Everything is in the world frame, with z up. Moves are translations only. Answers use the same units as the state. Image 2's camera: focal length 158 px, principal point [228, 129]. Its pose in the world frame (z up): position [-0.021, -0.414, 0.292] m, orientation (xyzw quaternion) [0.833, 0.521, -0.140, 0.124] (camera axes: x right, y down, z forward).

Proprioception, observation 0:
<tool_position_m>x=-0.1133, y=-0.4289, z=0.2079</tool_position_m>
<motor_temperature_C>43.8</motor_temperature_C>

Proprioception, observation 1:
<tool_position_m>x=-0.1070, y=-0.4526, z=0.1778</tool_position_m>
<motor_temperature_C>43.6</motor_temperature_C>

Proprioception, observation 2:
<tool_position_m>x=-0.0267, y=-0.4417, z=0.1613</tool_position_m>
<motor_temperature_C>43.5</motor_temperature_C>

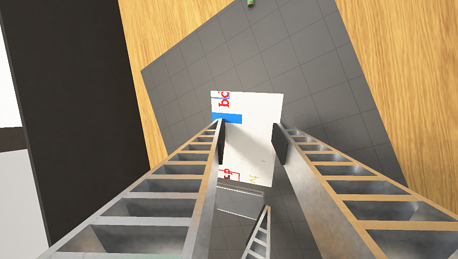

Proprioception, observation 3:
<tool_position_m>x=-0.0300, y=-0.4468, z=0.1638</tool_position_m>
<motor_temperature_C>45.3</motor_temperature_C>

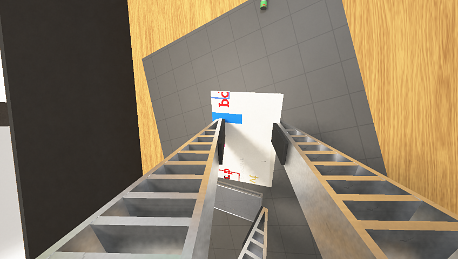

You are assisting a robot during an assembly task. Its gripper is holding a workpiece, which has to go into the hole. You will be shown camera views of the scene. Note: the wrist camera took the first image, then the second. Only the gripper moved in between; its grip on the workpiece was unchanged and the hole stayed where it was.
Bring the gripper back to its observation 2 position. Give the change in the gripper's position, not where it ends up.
x=0.0033, y=0.0051, z=-0.0025
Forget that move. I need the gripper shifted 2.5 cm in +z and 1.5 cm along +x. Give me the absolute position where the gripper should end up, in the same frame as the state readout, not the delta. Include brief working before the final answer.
Now at x=-0.0300, y=-0.4468, z=0.1638
Move by x=0.0150, y=0.0000, z=0.0250
x: -0.0300 + 0.0150 = -0.0150
y: -0.4468 + 0.0000 = -0.4468
z: 0.1638 + 0.0250 = 0.1888
Answer: x=-0.0150, y=-0.4468, z=0.1888
